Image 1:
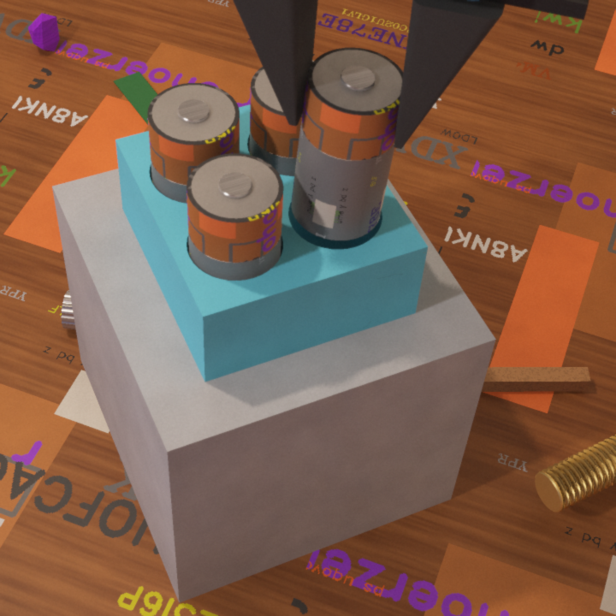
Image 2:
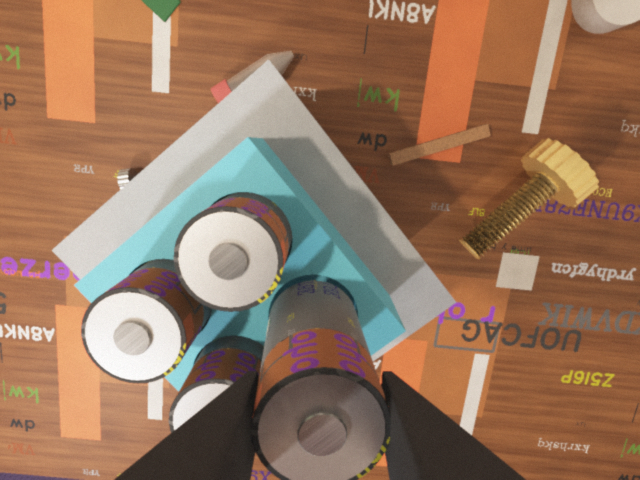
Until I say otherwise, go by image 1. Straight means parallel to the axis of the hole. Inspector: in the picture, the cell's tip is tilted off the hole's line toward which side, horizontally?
Left
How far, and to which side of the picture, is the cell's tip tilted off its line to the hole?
3° to the left
